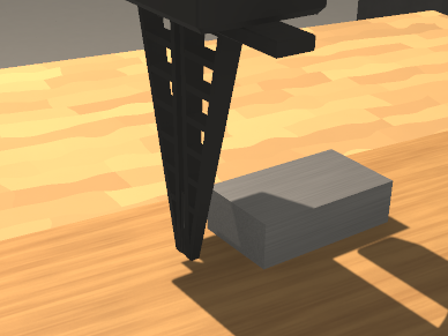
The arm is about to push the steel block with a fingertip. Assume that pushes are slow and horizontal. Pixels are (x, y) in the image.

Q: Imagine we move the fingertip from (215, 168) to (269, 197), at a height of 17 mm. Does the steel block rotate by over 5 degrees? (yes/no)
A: yes
